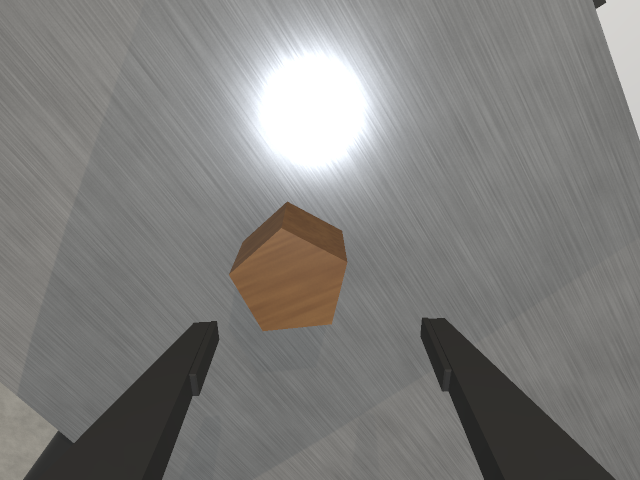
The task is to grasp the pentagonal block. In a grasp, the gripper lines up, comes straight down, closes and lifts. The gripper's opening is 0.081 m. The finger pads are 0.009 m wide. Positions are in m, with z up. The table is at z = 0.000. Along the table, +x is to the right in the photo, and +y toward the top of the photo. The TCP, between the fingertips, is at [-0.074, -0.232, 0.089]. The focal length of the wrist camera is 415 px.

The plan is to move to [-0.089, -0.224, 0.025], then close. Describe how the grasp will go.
It's held firmly, and lifts cleanly.

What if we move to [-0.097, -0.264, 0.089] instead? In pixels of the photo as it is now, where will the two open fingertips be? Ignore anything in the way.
[173, 394] and [362, 390]
